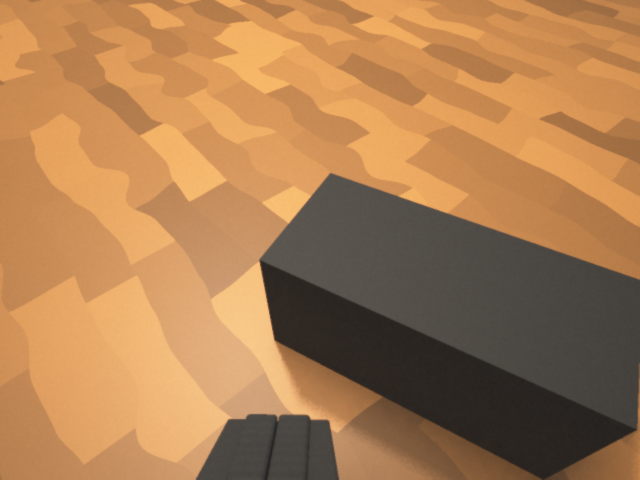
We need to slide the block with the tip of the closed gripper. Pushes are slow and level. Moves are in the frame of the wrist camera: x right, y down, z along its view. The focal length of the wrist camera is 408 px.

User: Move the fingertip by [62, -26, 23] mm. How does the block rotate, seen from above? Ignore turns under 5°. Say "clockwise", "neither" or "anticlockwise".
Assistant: anticlockwise
